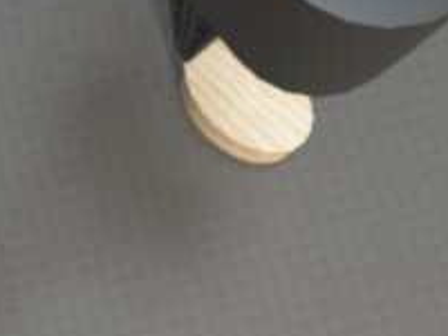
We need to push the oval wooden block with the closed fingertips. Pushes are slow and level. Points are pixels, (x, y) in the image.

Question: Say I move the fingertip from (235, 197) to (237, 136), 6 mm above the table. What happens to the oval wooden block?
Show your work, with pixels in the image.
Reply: In the image, it goes mostly up.
The center of mass is at (243, 98). Projected to the push's height, it's at (240, 103).
The push's line passes through the center of mass.
Pushing up, through the center of mass, slides it with almost no turn.
Answer: It slides along with almost no turn.
